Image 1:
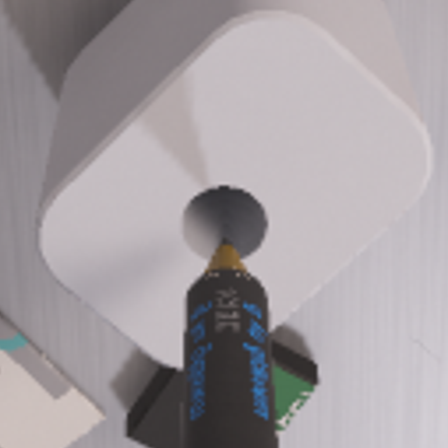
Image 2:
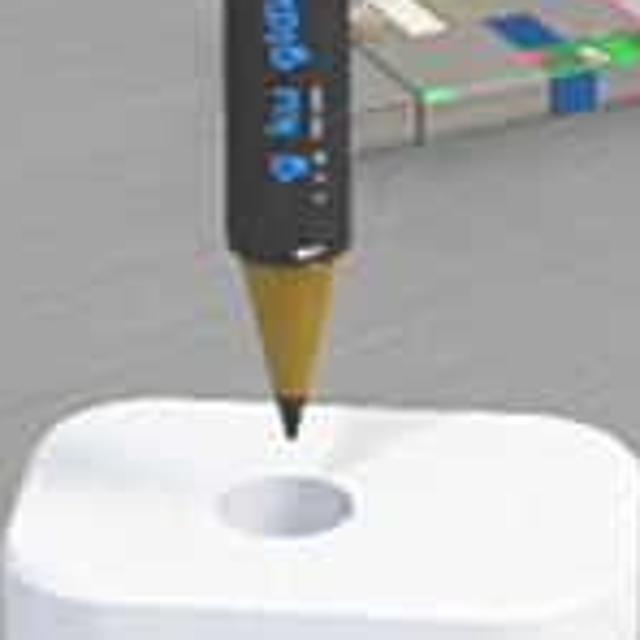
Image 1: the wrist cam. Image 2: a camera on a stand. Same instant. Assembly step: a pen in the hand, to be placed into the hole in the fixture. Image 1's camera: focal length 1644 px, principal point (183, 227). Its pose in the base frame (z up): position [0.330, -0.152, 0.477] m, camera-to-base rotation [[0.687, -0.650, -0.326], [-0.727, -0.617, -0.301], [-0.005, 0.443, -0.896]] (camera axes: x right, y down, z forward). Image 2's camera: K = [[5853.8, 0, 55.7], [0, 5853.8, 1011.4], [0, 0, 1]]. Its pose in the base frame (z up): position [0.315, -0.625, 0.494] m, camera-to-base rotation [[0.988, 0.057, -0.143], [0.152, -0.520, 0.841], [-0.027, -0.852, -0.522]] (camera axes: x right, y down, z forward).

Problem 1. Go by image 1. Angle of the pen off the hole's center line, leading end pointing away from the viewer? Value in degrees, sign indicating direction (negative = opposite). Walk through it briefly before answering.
Leading end at (225, 240)
30 mm back along its center line: (228, 364)
If it were straight, that would be at (230, 364)
The difference has a component of 0.1 px away from the viewer
At about 7.92 px/mm, that's 0.1 / 7.92 = 0.0 mm
Its rear end leans asin(0.0 / 30) = 0° that way
=> 0
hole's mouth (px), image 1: (224, 224)
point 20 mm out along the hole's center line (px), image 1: (227, 300)
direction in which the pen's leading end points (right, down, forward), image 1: [0.01, -0.44, 0.90]
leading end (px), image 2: (291, 438)
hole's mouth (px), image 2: (284, 506)
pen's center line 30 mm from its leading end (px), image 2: (287, 75)
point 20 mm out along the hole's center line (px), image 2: (283, 271)
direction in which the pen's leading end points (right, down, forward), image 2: [0.03, 0.86, 0.52]
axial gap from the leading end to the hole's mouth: 5.7 mm
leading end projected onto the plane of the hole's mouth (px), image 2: (291, 504)
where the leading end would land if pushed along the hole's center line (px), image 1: (224, 220)
